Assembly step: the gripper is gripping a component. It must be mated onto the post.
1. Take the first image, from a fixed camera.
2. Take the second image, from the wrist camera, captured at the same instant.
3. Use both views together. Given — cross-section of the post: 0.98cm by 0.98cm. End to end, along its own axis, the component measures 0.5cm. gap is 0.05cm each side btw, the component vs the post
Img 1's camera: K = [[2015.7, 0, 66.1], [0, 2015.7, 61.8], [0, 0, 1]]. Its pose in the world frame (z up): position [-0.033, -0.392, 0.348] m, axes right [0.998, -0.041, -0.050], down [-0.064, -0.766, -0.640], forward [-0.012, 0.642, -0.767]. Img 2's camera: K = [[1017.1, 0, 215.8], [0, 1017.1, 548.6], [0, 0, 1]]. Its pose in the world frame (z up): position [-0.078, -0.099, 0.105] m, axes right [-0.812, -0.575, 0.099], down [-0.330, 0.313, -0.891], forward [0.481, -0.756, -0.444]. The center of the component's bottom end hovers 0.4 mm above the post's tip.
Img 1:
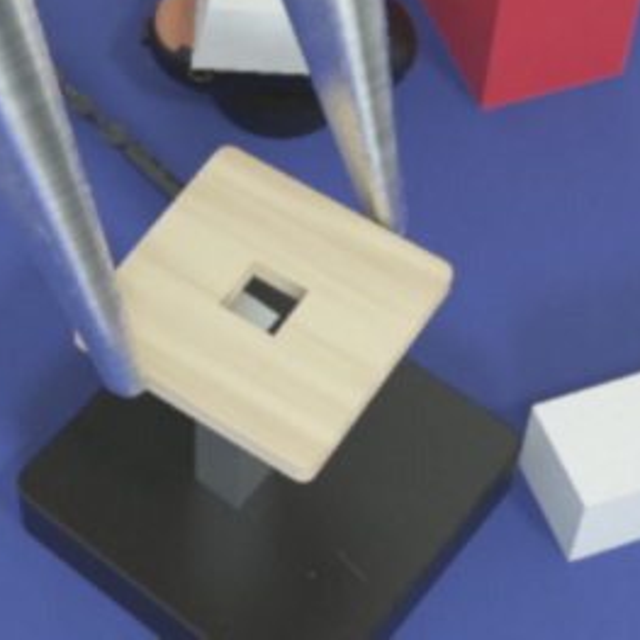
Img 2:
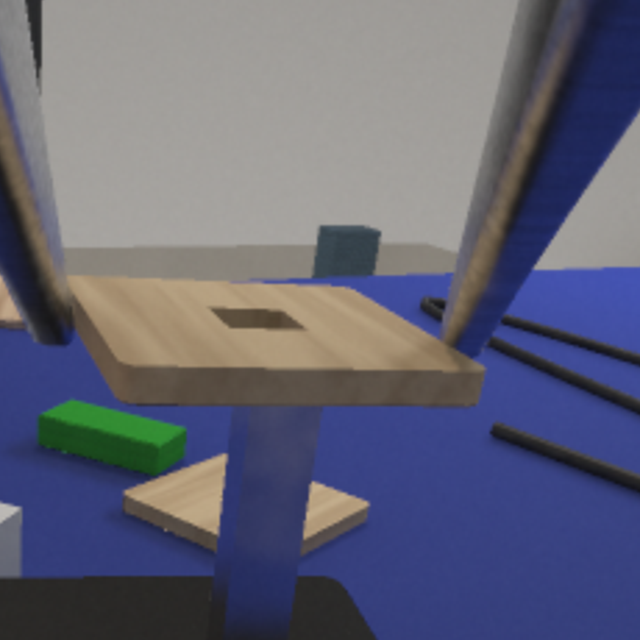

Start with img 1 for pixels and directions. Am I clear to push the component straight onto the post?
No. Twist the component 5° clockwise, as seen from its tail end. Move the component 4.1 mm left and 1.3 mm toward the camera. Then push it straight on.
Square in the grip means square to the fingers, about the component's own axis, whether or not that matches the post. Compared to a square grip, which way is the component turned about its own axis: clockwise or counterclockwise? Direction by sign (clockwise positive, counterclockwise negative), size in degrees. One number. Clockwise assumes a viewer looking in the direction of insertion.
-18
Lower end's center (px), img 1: (263, 312)
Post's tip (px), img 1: (237, 319)
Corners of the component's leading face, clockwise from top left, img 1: (224, 158), (454, 283), (306, 487), (69, 342)
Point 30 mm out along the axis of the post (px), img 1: (240, 212)
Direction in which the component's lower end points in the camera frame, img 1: [0.04, 0.64, 0.77]
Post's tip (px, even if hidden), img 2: (282, 361)
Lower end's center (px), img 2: (252, 352)
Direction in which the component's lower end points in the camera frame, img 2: [-0.10, 0.89, 0.44]
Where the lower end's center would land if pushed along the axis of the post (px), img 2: (252, 355)
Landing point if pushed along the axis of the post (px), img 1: (262, 313)
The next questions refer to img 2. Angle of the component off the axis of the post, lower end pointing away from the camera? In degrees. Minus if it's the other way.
0
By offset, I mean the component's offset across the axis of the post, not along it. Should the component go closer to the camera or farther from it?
Closer
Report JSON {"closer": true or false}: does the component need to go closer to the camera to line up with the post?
{"closer": true}
